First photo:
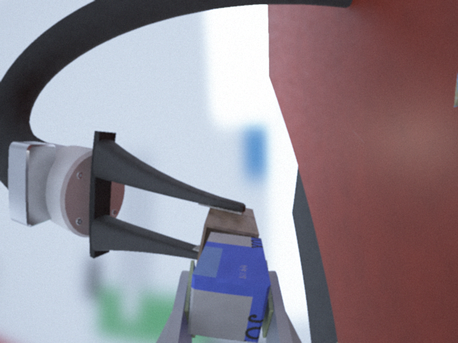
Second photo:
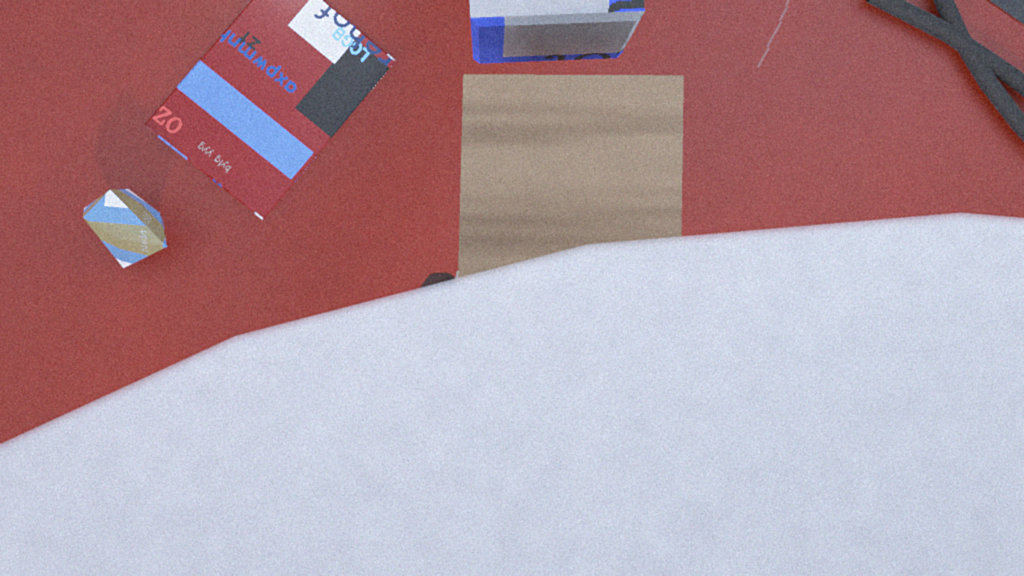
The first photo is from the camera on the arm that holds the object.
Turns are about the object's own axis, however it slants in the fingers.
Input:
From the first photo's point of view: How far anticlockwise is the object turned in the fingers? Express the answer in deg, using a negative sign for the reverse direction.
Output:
-6.9

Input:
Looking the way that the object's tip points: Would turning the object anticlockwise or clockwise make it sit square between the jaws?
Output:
anticlockwise

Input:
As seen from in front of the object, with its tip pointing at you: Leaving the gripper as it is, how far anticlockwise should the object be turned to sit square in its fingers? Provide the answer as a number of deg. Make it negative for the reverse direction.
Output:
-6.9

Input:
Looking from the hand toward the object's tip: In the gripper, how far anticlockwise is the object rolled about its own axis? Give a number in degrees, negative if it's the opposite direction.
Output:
-6.9
